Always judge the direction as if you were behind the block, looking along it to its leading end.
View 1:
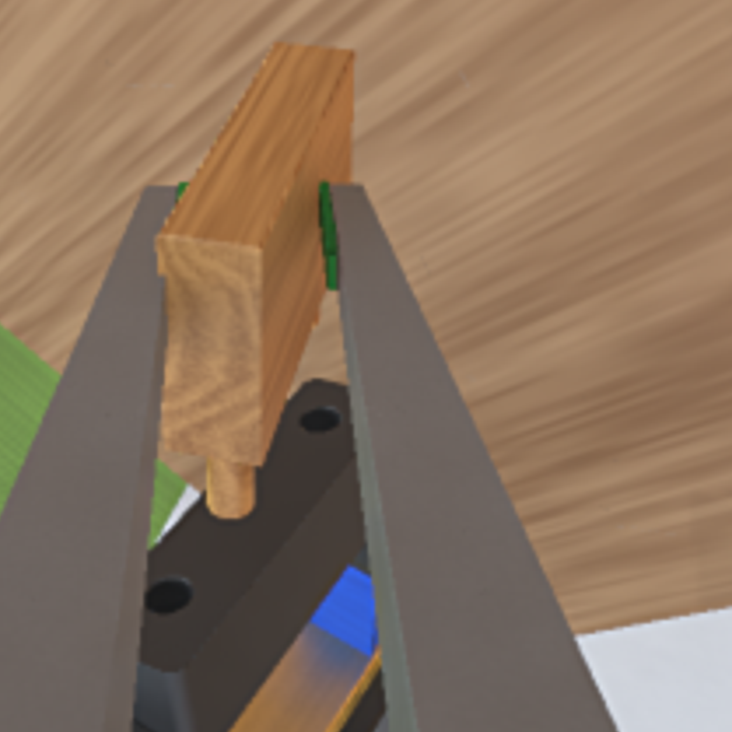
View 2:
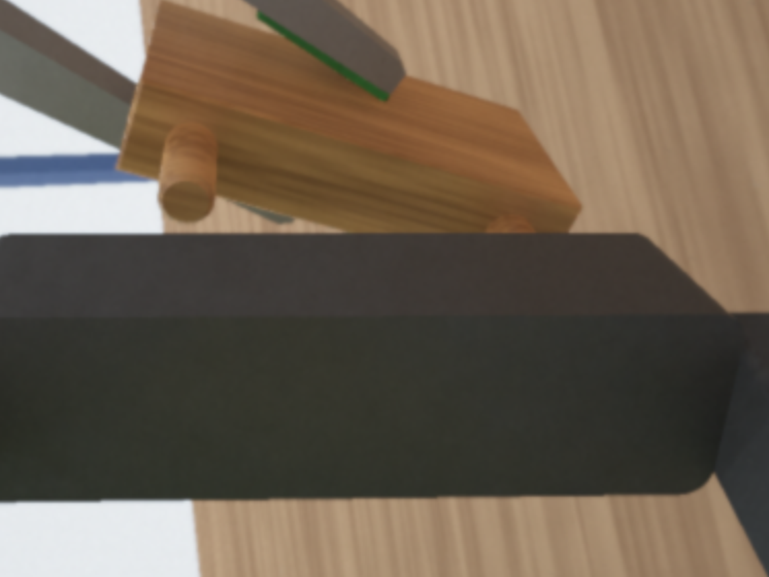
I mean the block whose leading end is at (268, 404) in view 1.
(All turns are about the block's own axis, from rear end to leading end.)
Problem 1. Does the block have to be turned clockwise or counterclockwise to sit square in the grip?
Counterclockwise
